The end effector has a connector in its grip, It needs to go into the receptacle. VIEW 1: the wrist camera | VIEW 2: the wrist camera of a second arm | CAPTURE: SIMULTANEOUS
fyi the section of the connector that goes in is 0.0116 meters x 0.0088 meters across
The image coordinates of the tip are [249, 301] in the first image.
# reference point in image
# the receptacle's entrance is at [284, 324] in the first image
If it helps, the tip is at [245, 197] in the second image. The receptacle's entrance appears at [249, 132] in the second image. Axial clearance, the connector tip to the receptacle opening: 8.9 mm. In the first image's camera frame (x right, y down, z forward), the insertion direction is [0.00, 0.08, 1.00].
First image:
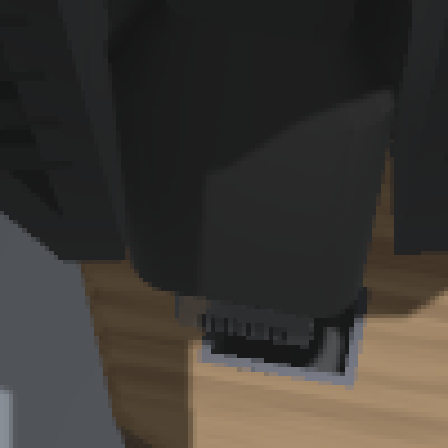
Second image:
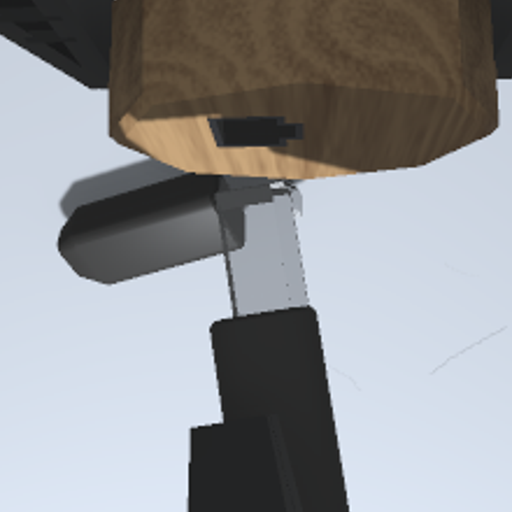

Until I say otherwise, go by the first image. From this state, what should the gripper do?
Tilt the connector's tail end 8° down in the image, pivoting on its tip. Shift the connector 3 mm right. Then slide it straight in.
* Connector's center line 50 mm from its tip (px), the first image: [261, 14]
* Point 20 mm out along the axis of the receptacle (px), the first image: [286, 272]
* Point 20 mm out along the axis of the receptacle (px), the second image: [251, 290]
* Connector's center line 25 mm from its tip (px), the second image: [277, 402]
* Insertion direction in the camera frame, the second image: [-0.02, -0.99, 0.16]
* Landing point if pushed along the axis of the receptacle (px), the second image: [244, 126]
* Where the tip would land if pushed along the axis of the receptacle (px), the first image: [250, 323]
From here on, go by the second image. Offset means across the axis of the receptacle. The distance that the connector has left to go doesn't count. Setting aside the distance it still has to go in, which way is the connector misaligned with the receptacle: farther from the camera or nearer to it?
Nearer
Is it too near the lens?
Yes
